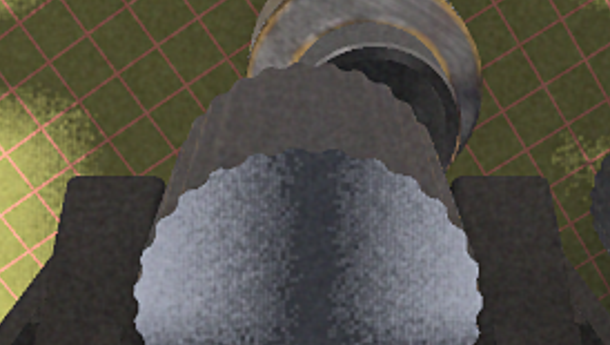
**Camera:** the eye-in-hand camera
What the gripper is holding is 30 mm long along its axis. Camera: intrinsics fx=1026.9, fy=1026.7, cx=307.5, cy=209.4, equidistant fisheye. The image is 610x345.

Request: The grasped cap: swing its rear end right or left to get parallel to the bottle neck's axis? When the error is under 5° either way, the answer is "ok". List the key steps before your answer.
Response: Leading end at (308, 192)
30 mm back along its center line: (308, 312)
If it were straight, that would be at (311, 314)
The difference has a component of 3.2 px left
At about 11.22 px/mm, that's 3.2 / 11.22 = 0.3 mm
Its rear end leans asin(0.3 / 30) = 1° that way, so its leading end points right
So: ok
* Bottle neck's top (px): (374, 129)
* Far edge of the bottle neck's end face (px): (383, 207)
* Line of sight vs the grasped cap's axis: 21°
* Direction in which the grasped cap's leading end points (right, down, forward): [0.00, -0.37, 0.93]
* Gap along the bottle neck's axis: 22.5 mm
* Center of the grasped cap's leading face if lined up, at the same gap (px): (388, 188)
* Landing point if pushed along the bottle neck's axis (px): (306, 133)
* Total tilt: 1°
